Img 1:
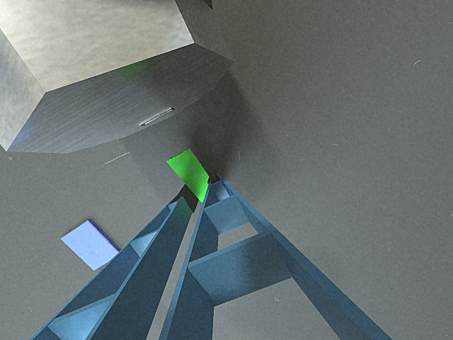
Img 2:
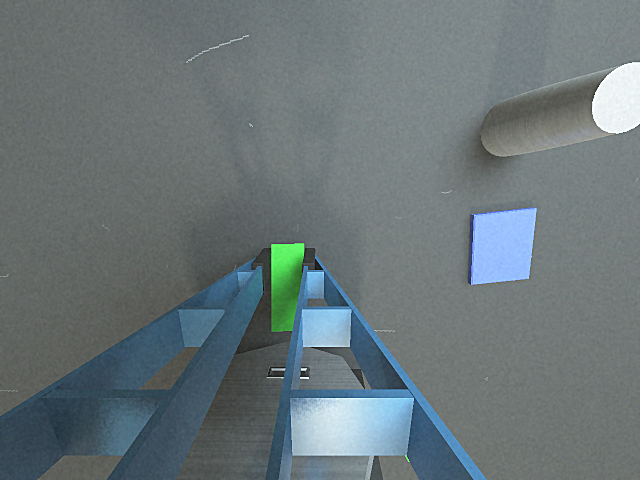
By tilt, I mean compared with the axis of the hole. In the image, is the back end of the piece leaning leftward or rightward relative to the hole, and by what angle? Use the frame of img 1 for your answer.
Rightward, 8°
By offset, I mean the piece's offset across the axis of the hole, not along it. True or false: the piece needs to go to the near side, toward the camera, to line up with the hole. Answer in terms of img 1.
True
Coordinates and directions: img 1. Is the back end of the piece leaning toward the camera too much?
No
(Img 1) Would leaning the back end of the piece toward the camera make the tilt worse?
No
